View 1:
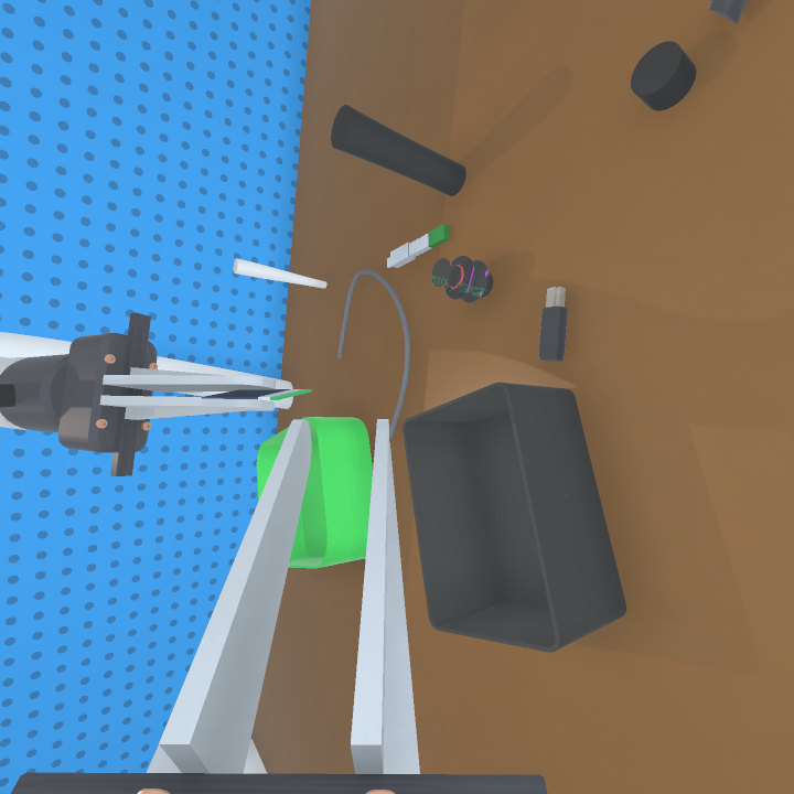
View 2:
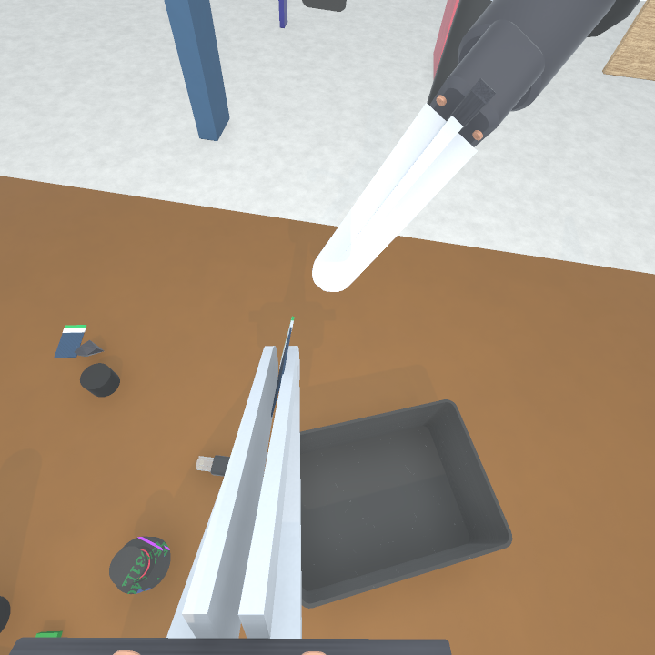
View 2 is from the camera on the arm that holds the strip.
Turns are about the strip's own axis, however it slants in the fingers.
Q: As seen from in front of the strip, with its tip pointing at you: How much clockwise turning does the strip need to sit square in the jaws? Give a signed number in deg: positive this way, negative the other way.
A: 16

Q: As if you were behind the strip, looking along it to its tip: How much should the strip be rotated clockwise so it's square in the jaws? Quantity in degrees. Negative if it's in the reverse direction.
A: -16

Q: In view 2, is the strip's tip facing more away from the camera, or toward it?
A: Away

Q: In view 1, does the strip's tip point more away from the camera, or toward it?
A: Toward

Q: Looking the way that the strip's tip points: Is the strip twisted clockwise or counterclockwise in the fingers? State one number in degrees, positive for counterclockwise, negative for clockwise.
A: -16
